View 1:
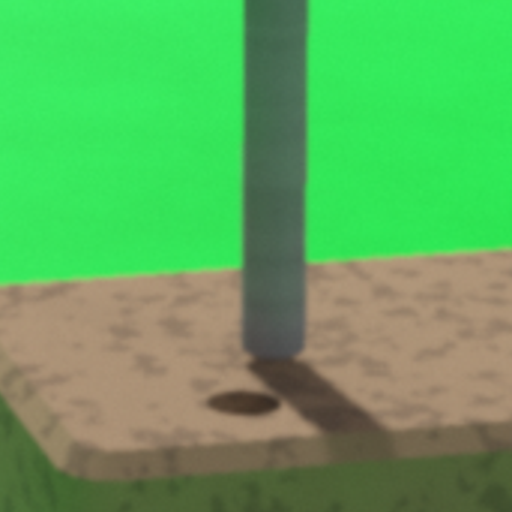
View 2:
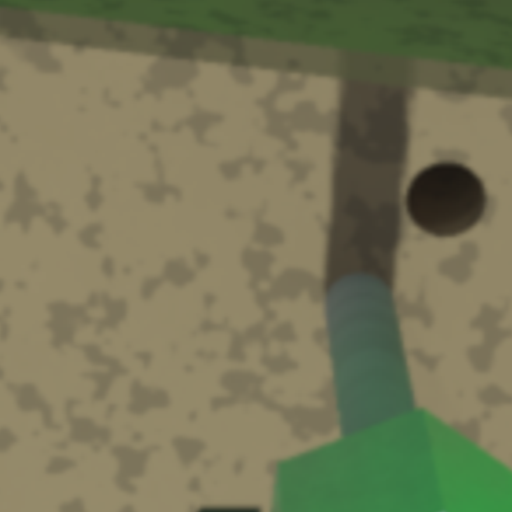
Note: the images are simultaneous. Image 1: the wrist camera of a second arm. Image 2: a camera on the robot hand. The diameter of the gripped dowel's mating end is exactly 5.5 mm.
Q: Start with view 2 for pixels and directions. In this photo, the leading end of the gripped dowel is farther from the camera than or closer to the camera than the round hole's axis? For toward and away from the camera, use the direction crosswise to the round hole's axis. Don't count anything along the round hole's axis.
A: Farther
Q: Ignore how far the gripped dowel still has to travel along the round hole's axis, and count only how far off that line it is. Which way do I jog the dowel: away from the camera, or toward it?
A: toward
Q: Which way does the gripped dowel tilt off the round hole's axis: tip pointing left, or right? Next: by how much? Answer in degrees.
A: 1 deg left
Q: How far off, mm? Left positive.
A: 8 mm
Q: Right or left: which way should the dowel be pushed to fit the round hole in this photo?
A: It should be pushed to the right.
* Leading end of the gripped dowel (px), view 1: (273, 351)
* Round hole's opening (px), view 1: (243, 403)
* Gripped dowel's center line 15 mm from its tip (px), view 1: (274, 184)
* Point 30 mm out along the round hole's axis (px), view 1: (254, 53)
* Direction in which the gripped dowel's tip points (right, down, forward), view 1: [0.05, 0.95, 0.32]
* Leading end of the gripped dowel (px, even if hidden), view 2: (359, 304)
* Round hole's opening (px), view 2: (446, 199)
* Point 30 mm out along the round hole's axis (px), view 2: (478, 352)
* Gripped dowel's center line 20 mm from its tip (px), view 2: (376, 410)
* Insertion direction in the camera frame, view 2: [0.04, -0.31, 0.95]
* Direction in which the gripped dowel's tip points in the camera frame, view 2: [0.01, -0.30, 0.95]
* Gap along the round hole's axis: 1 mm
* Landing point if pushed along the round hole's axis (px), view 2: (358, 298)
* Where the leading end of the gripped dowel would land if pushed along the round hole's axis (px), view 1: (272, 363)
